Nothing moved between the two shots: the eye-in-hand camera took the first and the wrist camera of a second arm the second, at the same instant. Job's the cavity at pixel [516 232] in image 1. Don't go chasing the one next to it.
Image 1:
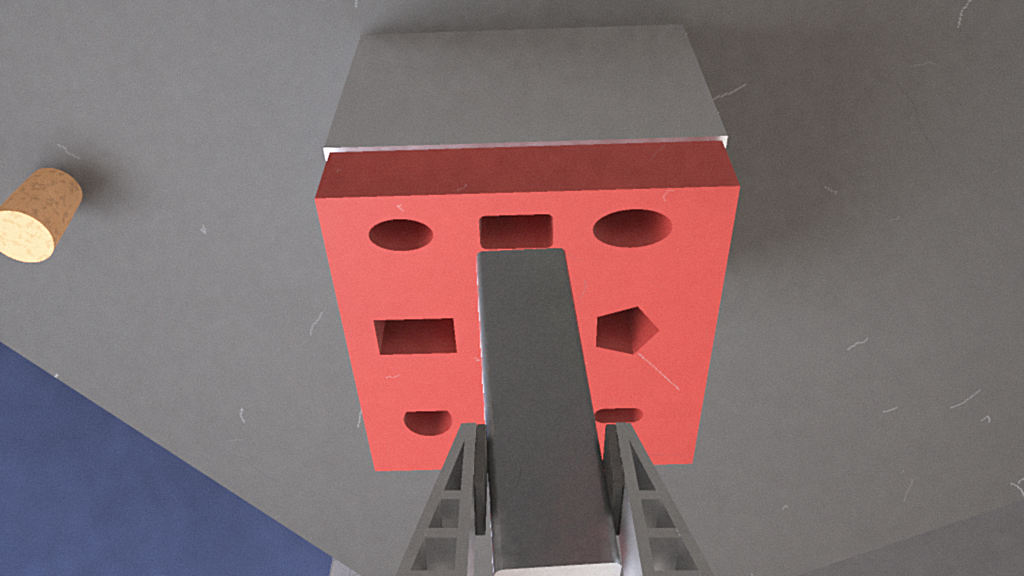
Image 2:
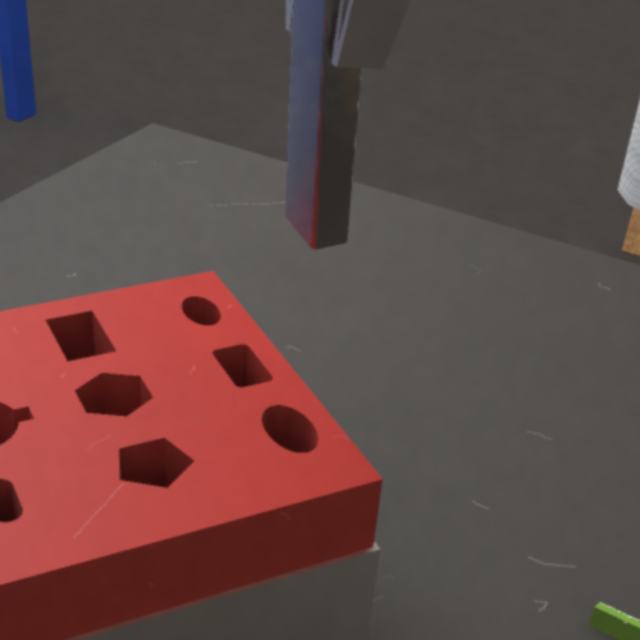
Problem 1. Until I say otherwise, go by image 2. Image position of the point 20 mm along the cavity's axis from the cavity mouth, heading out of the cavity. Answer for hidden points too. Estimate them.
(244, 305)

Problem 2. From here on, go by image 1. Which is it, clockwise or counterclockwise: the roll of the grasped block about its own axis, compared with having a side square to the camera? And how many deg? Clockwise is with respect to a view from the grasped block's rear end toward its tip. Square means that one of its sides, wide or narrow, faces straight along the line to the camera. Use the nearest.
Clockwise, 5.4°

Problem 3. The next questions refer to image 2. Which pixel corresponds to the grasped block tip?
(315, 228)

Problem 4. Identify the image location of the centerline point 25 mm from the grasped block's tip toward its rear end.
(320, 143)

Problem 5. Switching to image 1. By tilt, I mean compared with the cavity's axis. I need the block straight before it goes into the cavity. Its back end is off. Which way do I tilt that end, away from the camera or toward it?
Toward the camera.

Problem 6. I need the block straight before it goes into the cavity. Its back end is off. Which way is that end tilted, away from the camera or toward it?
Away from the camera.

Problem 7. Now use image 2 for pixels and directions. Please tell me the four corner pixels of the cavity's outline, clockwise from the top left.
(210, 350), (246, 343), (275, 380), (237, 388)

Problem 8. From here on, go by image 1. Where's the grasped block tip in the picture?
(520, 267)

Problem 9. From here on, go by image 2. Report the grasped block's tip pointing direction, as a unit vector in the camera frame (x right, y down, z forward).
[-0.01, 0.75, 0.66]

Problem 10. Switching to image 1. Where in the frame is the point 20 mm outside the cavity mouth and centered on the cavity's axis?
(517, 278)

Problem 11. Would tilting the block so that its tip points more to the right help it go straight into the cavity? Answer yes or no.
yes

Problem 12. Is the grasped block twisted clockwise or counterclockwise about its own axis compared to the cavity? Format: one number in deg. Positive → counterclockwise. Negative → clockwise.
-1.9

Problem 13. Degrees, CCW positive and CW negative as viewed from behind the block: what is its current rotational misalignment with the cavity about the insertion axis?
-1.9°

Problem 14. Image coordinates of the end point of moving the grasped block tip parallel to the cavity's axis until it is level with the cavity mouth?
(518, 169)

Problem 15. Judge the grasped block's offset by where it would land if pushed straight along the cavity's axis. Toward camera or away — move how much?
20.0 mm away from the camera.

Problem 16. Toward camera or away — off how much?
20.0 mm toward the camera.

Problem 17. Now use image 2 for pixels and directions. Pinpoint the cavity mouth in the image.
(242, 365)

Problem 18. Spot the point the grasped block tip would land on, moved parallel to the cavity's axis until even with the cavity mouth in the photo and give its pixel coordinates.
(306, 353)
